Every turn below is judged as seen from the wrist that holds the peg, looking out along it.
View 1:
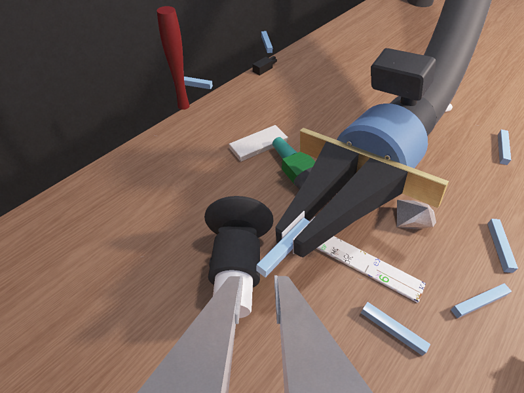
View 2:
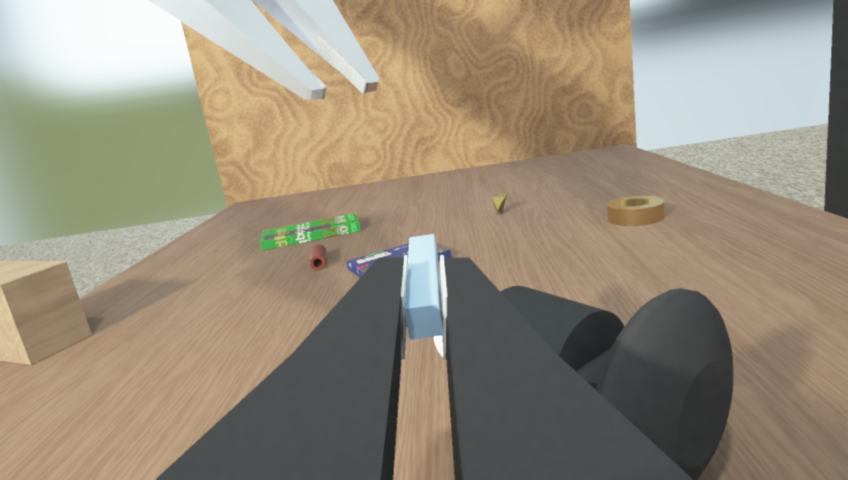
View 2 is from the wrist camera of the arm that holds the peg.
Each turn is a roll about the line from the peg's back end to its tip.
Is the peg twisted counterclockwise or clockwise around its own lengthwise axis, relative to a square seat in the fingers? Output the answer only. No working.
counterclockwise
